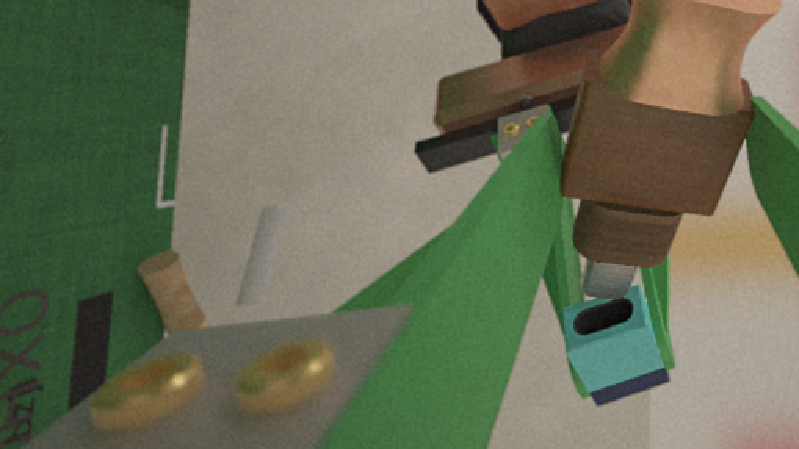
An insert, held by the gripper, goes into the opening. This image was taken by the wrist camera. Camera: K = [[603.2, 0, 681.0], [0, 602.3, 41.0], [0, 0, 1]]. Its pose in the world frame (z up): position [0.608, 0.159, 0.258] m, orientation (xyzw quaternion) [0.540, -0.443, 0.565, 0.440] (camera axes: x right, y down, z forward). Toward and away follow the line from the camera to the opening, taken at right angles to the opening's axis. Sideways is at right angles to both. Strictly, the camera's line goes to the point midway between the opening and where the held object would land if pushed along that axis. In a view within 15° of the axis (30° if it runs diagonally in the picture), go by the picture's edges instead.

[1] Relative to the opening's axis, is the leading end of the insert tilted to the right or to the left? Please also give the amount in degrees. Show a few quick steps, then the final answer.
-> Leading end at (603, 292)
50 mm back along its center line: (658, 122)
If it were straight, that would be at (532, 140)
The difference has a component of 120.9 px to the right
At about 5.43 px/mm, that's 120.9 / 5.43 = 22.3 mm
Its rear end leans asin(22.3 / 50) = 26° that way, so its leading end points to the left
Final answer: left, 26 degrees
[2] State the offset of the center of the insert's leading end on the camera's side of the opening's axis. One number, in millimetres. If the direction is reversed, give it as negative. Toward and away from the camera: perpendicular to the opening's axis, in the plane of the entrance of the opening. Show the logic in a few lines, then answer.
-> Leading end at (603, 292), opening at (603, 316)
Gap along the axis ≈ 4.3 mm
Pushed straight in, it lands at (607, 302)
Its miss has a component of 9.4 px further from the camera
Scale that way ≈ 3.75 px/mm
Offset = 9.4 / 3.75 = 2.5 mm
Final answer: -2.5
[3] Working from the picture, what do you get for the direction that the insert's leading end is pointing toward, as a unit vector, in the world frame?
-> [-0.71, -0.64, -0.28]
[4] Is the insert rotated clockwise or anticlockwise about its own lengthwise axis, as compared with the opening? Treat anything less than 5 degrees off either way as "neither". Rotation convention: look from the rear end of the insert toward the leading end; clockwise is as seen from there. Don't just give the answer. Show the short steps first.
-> Across its leading end, its midline runs from (583, 290) to (621, 294)
Matched to the opening, that would run from (583, 293) to (621, 292)
So it's rolled about 8° clockwise
Final answer: clockwise
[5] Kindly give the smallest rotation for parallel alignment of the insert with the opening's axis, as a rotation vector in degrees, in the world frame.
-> [-19, 18, 6]
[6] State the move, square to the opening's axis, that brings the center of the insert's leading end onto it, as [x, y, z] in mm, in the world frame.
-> [-2.4, 2.0, -0.7]
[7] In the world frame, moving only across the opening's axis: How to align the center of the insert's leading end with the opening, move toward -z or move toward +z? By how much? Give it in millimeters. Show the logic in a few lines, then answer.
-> Move to the right ≈ -2.1 mm, along [0.43, -0.18, 0.88]
Move further from the camera ≈ -2.5 mm, along [0.62, -0.65, -0.43]
z: -2.1 × 0.88 + -2.5 × -0.43 = -0.8 mm
Final answer: -z, 0.8 mm
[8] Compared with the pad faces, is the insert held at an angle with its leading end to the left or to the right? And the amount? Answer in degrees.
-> left, 18 degrees
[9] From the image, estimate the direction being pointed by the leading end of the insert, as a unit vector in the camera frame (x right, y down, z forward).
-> [-0.27, 0.84, 0.46]
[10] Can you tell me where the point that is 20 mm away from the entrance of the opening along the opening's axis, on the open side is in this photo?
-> (579, 265)
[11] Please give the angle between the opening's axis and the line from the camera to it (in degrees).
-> 34 degrees
